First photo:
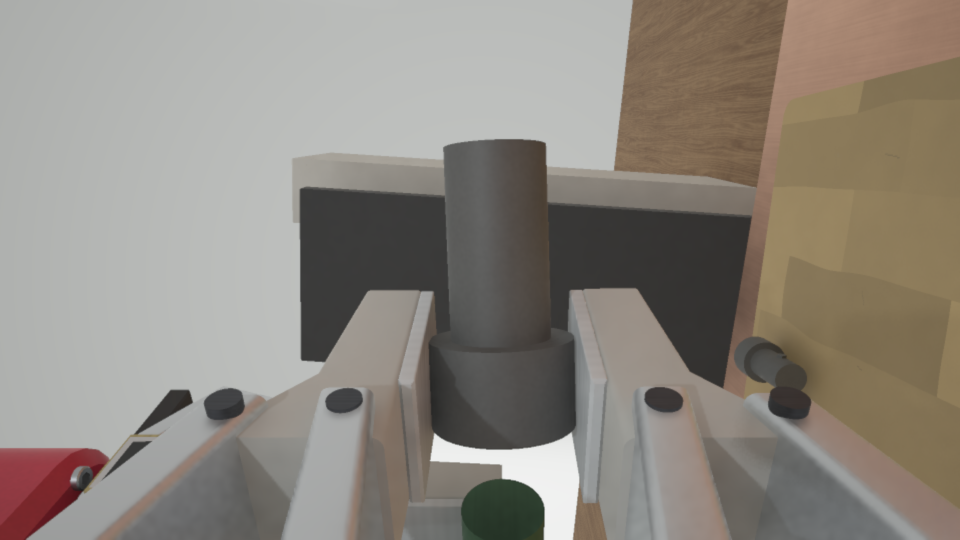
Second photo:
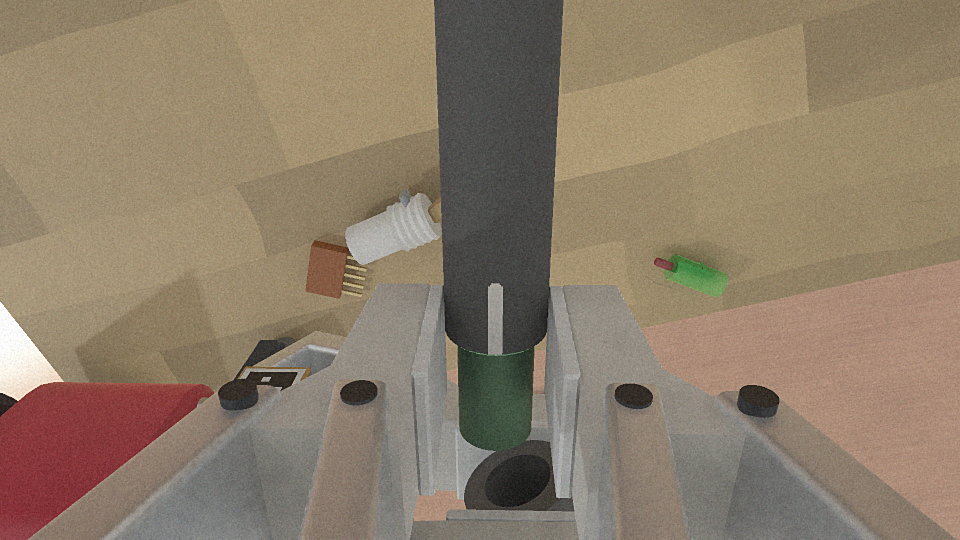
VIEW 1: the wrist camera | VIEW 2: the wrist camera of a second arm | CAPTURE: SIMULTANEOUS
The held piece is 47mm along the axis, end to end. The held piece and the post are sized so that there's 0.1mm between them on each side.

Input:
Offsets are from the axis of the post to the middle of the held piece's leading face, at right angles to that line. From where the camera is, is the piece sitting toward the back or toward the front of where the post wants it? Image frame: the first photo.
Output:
back
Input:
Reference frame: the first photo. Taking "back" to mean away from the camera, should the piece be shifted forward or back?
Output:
forward
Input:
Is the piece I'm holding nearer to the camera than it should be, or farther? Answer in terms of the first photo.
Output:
It's farther than it should be.
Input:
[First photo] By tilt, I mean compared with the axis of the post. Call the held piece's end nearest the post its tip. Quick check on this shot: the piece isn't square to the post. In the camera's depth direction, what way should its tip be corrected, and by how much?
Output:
Away from the camera, 20.1°
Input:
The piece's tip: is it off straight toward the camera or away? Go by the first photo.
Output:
Toward, by 20.1°.
